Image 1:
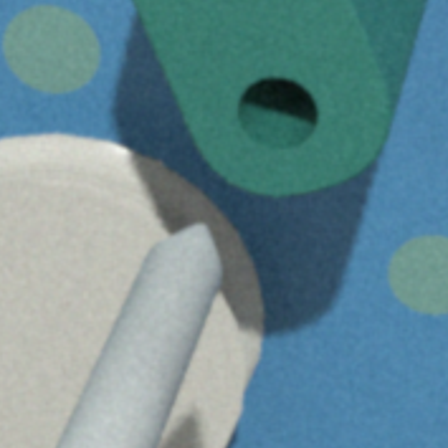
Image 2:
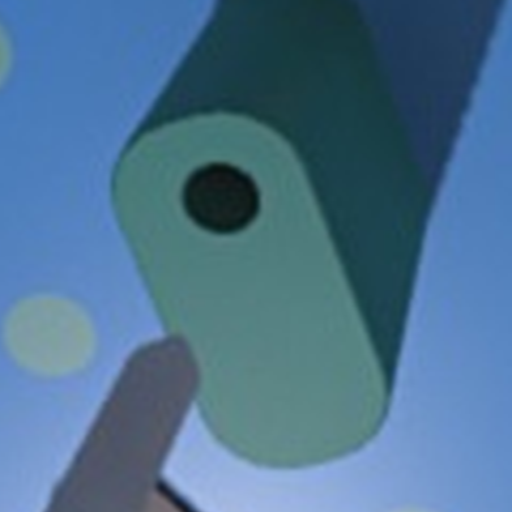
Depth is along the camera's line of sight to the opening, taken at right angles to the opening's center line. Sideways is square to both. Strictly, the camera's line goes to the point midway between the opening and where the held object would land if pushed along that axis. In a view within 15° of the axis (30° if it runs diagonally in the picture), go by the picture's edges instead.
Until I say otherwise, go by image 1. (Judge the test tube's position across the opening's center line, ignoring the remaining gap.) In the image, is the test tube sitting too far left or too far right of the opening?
Left
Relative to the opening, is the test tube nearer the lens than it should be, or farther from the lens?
Nearer
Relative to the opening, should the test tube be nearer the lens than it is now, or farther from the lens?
Farther
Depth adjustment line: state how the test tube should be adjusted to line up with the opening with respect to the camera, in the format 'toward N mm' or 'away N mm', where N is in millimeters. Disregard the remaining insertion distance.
away 0.9 mm
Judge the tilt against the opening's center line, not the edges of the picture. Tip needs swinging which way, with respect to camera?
Away from the camera.
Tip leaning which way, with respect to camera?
Toward the camera.
